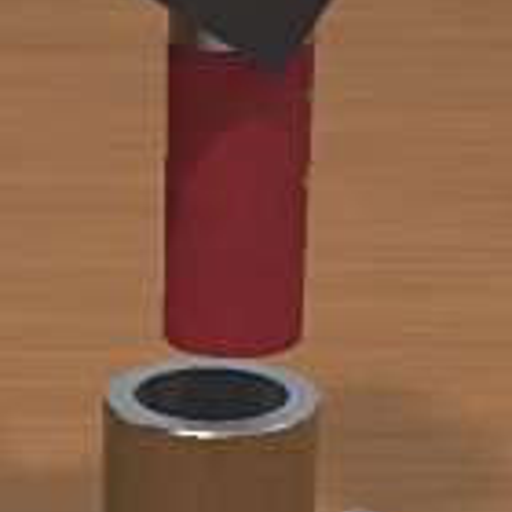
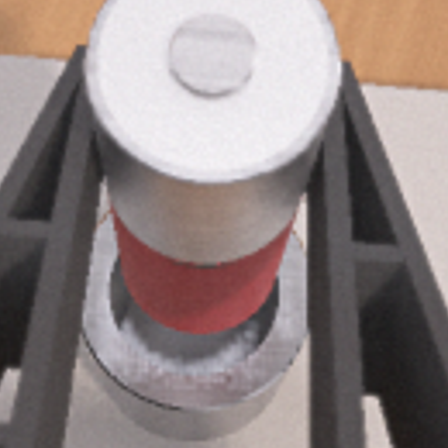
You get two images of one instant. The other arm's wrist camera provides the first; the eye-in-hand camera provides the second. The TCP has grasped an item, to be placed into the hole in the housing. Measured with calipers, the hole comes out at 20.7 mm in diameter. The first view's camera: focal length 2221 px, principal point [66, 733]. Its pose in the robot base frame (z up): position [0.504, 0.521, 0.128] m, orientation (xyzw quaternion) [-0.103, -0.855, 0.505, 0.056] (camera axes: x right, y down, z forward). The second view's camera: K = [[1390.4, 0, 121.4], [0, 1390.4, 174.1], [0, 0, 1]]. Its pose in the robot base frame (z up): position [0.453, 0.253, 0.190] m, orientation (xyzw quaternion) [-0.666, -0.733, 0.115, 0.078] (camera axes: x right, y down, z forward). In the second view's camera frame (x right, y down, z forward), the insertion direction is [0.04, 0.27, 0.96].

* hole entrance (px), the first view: [211, 393]
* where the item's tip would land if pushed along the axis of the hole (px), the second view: [198, 270]
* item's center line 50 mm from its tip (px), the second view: [208, 124]
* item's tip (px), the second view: [199, 256]

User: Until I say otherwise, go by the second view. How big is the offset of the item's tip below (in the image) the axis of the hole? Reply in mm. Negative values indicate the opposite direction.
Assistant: -2.5

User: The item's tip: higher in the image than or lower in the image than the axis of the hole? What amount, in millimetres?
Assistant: higher, 2.5 mm
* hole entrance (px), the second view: [194, 290]
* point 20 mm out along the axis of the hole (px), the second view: [196, 254]
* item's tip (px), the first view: [232, 337]
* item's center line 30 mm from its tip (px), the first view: [239, 107]
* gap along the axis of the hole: 7.6 mm
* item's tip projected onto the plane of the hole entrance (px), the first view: [230, 392]

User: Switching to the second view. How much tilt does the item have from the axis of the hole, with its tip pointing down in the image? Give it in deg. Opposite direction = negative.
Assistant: 0
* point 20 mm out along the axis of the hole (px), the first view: [215, 246]
